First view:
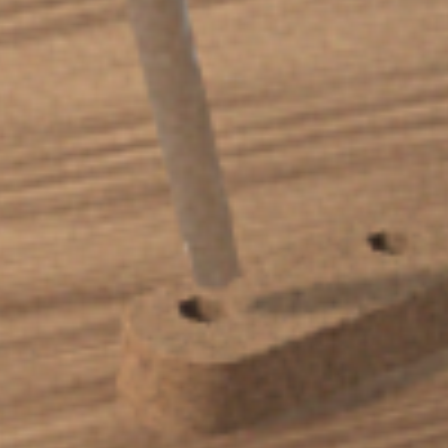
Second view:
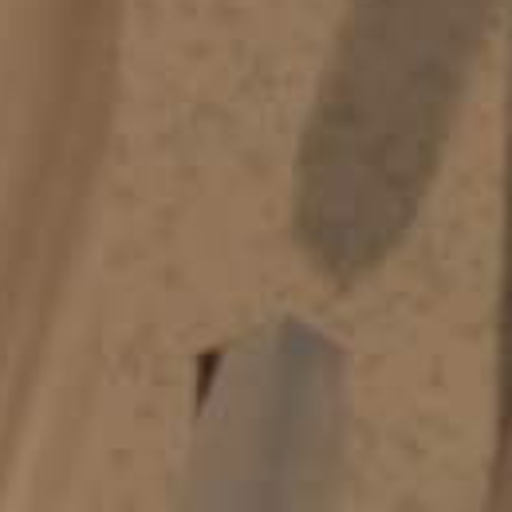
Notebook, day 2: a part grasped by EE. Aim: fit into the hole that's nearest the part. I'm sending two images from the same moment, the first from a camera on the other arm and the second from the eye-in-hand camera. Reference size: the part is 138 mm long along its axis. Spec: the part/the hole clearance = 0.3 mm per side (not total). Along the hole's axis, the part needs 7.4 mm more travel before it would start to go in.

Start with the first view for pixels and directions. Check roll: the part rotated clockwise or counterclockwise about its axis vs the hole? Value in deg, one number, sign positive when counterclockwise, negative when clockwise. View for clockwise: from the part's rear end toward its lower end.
3
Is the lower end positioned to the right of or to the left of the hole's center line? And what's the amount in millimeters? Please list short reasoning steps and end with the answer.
Lower end at (216, 275), hole at (202, 309)
Gap along the axis ≈ 7.4 mm
Pushed straight in, it lands at (211, 315)
Its miss has a component of 9.6 px right
Scale that way ≈ 6.31 px/mm
Offset = 9.6 / 6.31 = 1.5 mm
So: 1.5 mm right
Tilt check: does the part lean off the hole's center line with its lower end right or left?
right
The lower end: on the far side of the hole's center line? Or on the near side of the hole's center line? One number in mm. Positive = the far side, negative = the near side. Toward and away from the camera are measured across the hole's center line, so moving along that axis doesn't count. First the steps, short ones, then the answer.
Lower end at (216, 275), hole at (202, 309)
Gap along the axis ≈ 7.4 mm
Pushed straight in, it lands at (211, 315)
Its miss has a component of 4.1 px to the near side
Scale that way ≈ 3.17 px/mm
Offset = 4.1 / 3.17 = 1.3 mm
So: -1.3
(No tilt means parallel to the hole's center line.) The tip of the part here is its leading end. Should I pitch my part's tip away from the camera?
No.
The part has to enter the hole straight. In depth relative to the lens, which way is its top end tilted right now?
Toward the lens
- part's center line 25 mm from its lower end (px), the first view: (190, 155)
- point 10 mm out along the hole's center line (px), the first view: (209, 255)
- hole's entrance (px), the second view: (260, 393)
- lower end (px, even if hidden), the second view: (287, 380)
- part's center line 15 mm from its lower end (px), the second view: (268, 456)
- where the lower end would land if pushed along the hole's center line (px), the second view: (293, 392)
